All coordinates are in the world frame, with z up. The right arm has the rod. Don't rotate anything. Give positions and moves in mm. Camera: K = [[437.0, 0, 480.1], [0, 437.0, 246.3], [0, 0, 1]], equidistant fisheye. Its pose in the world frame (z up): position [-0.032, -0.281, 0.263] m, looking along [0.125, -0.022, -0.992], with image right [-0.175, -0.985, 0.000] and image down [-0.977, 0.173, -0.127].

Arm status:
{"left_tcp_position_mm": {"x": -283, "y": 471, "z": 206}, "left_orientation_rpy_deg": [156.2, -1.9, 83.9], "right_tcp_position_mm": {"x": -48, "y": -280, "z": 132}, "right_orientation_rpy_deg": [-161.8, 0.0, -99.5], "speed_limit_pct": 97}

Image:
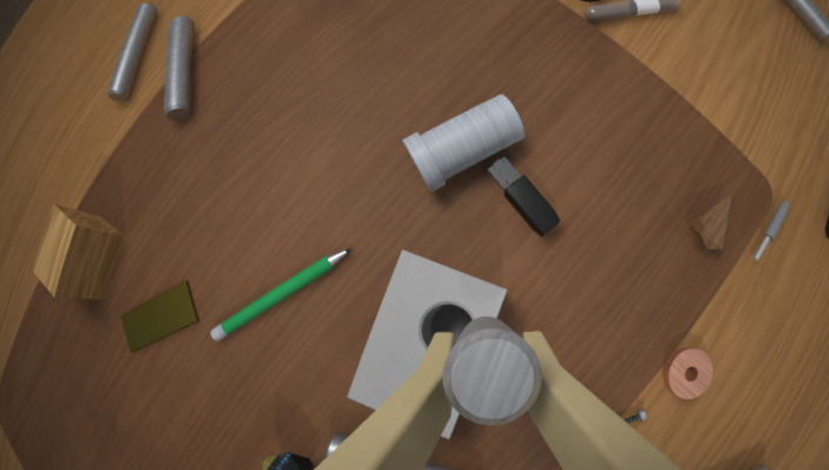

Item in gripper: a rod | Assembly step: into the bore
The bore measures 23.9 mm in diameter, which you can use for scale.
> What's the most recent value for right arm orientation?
[-161.8, 0.0, -99.5]

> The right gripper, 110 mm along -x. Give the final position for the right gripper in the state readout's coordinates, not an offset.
{"x": -158, "y": -280, "z": 132}

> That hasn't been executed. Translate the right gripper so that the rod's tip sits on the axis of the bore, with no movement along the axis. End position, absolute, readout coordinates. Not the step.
{"x": -42, "y": -264, "z": 132}
